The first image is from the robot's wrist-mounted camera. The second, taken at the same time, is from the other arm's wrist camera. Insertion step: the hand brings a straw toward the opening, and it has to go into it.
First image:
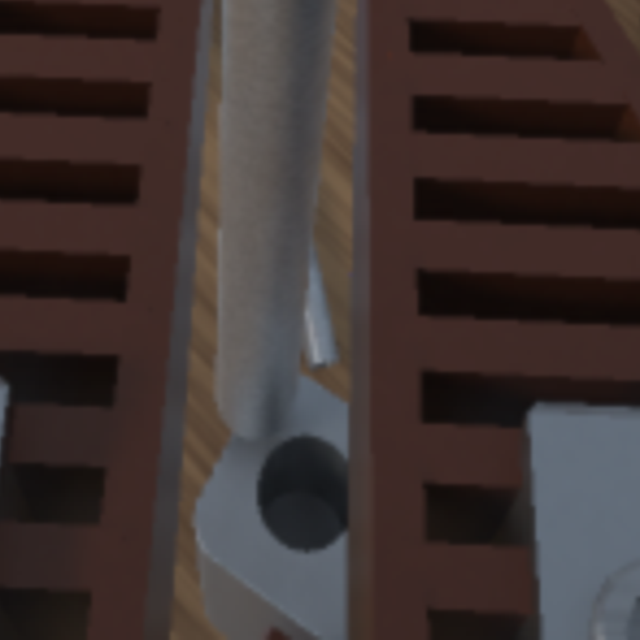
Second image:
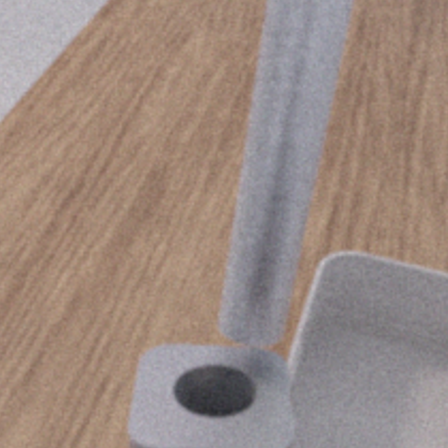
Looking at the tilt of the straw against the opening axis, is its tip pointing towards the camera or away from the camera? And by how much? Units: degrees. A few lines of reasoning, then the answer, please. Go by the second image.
Tip at (250, 327)
30 mm back along its center line: (287, 125)
If it were straight, that would be at (264, 127)
The difference has a component of 3.6 px away from the camera
At about 2.81 px/mm, that's 3.6 / 2.81 = 1.3 mm
Its back end leans asin(1.3 / 30) = 2° that way, so its tip points towards the camera
Answer: 2° towards
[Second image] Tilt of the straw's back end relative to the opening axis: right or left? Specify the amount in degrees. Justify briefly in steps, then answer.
Tip at (250, 327)
30 mm back along its center line: (287, 125)
If it were straight, that would be at (264, 127)
The difference has a component of 23.2 px right
At about 8.08 px/mm, that's 23.2 / 8.08 = 2.9 mm
Its back end leans asin(2.9 / 30) = 6° that way, so its tip points left
Answer: 6° right
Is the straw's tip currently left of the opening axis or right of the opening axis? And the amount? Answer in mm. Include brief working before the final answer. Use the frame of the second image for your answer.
Tip at (250, 327), opening at (215, 390)
Gap along the axis ≈ 3.8 mm
Pushed straight in, it lands at (249, 349)
Its miss has a component of 31.8 px right
Scale that way ≈ 6.99 px/mm
Offset = 31.8 / 6.99 = 4.5 mm
Answer: 4.5 mm right
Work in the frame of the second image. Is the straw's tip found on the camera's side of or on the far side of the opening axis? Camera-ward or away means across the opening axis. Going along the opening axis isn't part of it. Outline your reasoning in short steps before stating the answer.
Tip at (250, 327), opening at (215, 390)
Gap along the axis ≈ 3.8 mm
Pushed straight in, it lands at (249, 349)
Its miss has a component of 42.7 px away from the camera
Scale that way ≈ 4.24 px/mm
Offset = 42.7 / 4.24 = 10.1 mm
Answer: Far side
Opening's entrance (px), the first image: (306, 492)
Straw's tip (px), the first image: (256, 394)
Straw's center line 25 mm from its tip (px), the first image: (261, 307)
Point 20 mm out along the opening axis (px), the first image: (311, 451)
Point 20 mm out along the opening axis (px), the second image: (220, 263)
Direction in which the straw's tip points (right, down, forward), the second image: [-0.13, 0.83, 0.54]
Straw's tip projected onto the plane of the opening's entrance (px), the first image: (256, 402)
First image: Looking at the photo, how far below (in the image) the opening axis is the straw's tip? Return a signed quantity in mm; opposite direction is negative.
-9.3
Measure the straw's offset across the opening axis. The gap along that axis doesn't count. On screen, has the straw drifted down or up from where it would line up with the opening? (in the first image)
Up
